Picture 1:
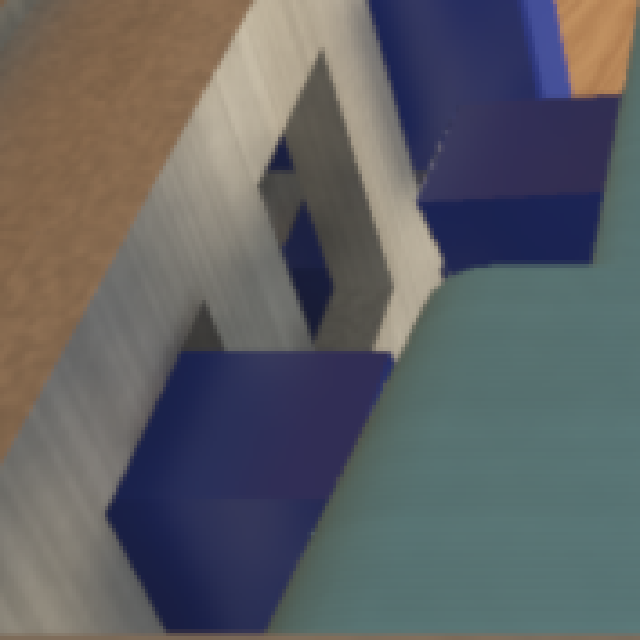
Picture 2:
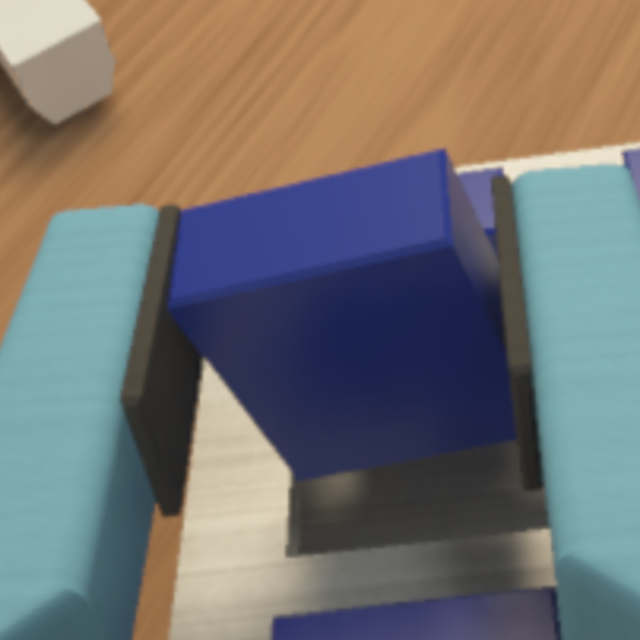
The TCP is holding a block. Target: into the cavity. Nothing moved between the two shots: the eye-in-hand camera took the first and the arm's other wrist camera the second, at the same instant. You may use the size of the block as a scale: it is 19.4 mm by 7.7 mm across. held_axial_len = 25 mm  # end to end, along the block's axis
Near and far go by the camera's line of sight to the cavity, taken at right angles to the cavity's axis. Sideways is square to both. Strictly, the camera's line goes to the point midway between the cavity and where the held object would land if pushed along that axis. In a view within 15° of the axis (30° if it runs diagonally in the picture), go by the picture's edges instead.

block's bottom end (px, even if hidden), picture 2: (419, 410)

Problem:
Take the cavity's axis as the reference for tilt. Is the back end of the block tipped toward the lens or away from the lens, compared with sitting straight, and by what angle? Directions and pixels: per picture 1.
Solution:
Toward the lens, 9.6°

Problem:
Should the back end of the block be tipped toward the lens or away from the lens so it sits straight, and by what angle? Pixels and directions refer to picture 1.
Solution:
Away from the lens, 9.6°
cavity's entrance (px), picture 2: (426, 472)
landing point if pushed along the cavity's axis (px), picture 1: (332, 263)
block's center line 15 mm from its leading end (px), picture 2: (355, 304)
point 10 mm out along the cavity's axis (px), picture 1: (489, 240)
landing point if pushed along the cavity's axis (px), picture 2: (438, 481)
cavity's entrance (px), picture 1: (333, 242)
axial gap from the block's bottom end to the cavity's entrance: 9.6 mm
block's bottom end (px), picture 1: (481, 262)
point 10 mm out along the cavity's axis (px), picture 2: (406, 398)

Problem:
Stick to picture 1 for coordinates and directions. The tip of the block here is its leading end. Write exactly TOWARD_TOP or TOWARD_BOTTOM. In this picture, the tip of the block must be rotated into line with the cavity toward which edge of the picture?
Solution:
TOWARD_TOP

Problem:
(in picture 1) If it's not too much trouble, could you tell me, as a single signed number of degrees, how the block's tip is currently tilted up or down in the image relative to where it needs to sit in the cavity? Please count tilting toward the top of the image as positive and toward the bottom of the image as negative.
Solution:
-1.9°
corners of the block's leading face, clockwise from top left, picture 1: (452, 114), (539, 312), (509, 404), (414, 202)

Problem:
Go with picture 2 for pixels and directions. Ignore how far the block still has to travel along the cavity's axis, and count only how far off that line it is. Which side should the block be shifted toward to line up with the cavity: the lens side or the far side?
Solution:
the far side

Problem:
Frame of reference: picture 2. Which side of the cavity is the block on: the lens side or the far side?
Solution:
the lens side
